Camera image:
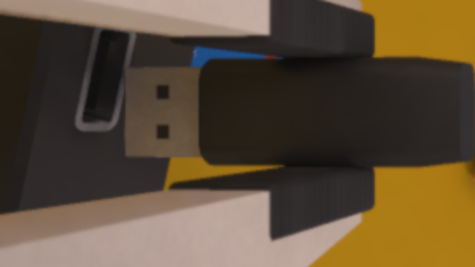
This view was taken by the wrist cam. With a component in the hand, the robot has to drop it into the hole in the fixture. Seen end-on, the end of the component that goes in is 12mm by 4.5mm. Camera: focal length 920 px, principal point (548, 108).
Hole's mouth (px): (105, 77)
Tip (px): (133, 111)
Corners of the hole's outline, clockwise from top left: (100, 28), (130, 32), (111, 123), (80, 123)
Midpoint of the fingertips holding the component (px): (333, 111)
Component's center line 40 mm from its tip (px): (417, 112)
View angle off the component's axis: 57°
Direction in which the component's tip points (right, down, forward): [-0.99, 0.00, 0.15]
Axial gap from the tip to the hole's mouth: 3 mm
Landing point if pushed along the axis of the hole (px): (116, 106)
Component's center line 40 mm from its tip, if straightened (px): (387, 190)

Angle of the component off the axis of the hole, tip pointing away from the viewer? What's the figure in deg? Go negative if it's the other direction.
-7

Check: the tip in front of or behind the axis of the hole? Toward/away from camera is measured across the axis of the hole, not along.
Behind

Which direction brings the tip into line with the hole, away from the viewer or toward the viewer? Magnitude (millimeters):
Toward, 4 mm

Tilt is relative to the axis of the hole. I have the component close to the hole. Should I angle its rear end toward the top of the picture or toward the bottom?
Bottom
